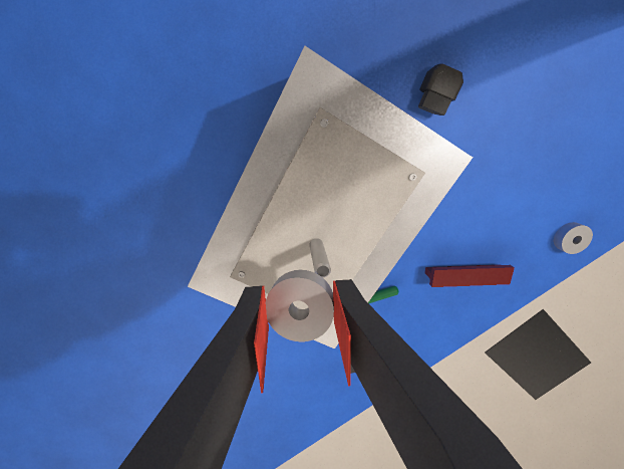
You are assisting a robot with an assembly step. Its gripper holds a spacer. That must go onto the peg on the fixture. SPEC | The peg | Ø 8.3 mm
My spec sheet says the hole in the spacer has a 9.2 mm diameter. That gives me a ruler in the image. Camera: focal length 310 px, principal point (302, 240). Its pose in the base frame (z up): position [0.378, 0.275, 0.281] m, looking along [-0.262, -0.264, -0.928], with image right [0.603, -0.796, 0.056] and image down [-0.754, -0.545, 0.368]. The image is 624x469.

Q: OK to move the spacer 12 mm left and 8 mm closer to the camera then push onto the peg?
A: Not yet. That move goes the wrong way. Swing the spacer's back end 9° right and 10° farther from the camera, pivoting on its leading end. Shift the spacer 12 mm right and 8 mm closer to the camera. Then guide it straight on.
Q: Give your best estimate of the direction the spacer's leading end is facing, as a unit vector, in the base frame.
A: [0.00, -0.23, -0.97]
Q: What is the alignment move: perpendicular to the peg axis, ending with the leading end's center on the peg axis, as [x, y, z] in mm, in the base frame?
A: [14.3, -2.8, 0.0]
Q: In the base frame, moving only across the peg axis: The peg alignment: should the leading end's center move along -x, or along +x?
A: +x
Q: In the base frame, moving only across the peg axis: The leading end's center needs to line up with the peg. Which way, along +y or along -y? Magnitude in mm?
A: 3 mm -y
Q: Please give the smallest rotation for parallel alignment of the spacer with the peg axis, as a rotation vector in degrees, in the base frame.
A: [13, 0, 0]
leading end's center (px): (302, 300)
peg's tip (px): (322, 271)
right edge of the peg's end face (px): (329, 270)
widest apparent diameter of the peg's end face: 12 px
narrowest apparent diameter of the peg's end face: 11 px
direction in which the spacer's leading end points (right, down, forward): [0.12, -0.23, 0.96]
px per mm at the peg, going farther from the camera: 1.8
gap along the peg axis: 10 mm
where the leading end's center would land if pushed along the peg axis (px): (300, 289)
